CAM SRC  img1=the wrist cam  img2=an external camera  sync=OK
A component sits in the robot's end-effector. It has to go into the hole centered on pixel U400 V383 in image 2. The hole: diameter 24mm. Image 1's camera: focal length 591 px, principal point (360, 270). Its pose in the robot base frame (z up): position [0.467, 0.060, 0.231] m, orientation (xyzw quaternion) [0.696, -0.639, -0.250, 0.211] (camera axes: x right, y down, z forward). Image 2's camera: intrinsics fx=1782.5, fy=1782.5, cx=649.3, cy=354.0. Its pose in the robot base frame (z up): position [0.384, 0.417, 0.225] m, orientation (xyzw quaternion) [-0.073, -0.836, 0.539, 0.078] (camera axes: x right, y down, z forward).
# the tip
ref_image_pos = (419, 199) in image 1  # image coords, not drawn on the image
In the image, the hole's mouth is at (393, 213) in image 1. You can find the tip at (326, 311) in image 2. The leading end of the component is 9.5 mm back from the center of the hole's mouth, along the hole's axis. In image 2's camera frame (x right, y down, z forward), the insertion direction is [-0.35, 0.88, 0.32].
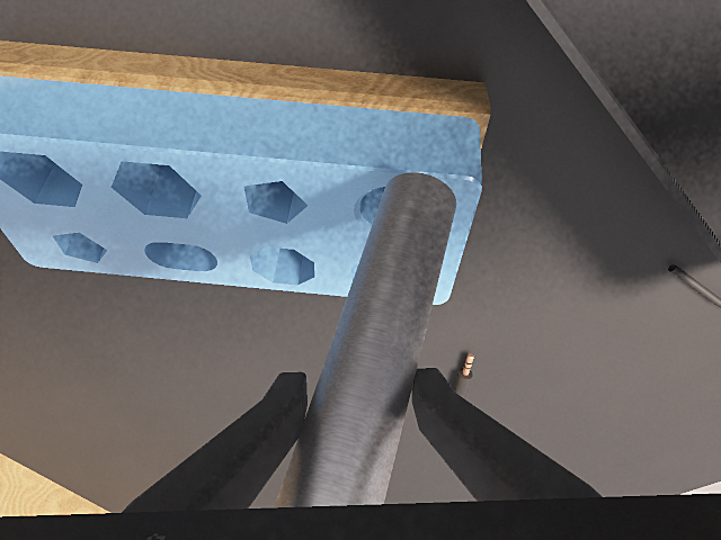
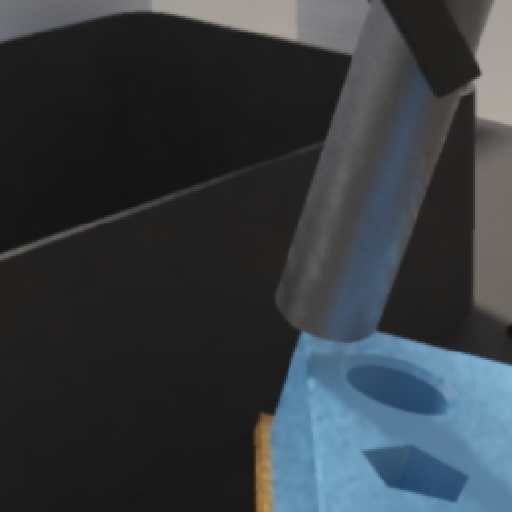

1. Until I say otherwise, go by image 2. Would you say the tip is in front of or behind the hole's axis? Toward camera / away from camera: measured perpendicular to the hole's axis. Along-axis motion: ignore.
Behind

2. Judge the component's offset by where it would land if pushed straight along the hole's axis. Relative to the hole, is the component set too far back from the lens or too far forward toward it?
Too far back from the lens, 4 mm.

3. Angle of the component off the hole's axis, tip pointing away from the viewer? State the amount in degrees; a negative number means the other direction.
10.3

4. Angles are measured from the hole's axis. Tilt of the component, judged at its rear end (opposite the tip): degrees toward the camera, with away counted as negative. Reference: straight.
10.3°

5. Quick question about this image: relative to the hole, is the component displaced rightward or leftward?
It's displaced leftward.
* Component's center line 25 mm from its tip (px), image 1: (401, 261)
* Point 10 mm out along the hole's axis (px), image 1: (391, 236)
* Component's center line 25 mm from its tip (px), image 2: (359, 216)
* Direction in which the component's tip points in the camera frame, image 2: [-0.36, 0.80, 0.48]
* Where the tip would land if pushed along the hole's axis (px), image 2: (314, 348)
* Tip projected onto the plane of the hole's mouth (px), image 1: (420, 177)

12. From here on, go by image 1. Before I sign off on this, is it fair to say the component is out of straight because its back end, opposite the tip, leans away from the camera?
No

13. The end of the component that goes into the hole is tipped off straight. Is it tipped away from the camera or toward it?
away
